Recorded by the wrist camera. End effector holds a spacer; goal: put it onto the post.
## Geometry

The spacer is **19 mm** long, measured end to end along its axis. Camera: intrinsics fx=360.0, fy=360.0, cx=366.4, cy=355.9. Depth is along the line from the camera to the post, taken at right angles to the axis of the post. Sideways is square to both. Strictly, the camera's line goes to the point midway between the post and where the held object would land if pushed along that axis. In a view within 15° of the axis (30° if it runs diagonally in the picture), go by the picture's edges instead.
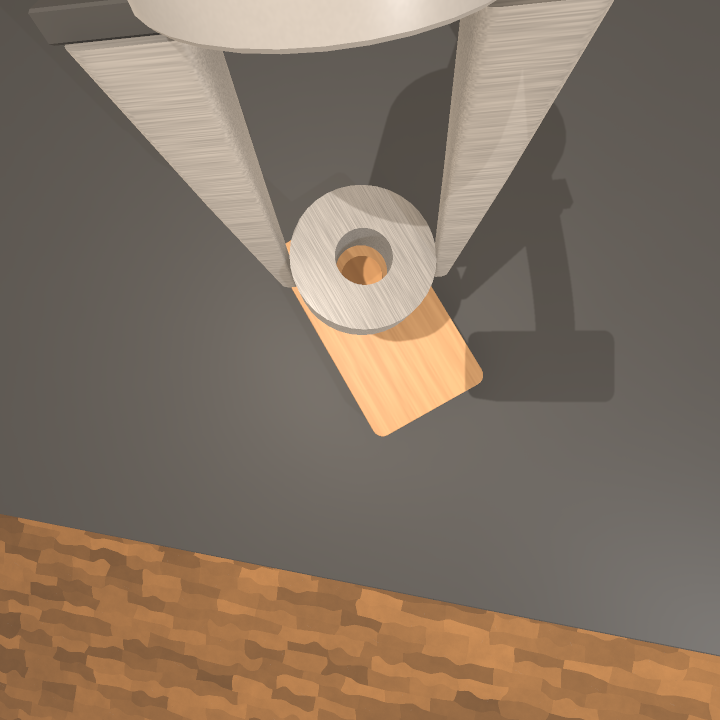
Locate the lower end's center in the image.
(361, 270)
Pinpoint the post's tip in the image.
(361, 276)
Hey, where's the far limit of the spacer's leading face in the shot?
(332, 213)
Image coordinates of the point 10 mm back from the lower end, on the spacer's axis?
(362, 263)
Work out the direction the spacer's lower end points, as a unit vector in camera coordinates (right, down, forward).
[-0.07, 0.06, 1.00]
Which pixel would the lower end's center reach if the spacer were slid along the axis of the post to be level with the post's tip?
(365, 278)
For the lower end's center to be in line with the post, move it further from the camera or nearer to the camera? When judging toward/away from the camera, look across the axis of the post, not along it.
Further
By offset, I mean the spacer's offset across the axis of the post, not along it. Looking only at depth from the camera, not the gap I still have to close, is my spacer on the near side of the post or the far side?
It's on the near side.
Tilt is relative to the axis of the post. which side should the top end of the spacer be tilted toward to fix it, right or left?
left
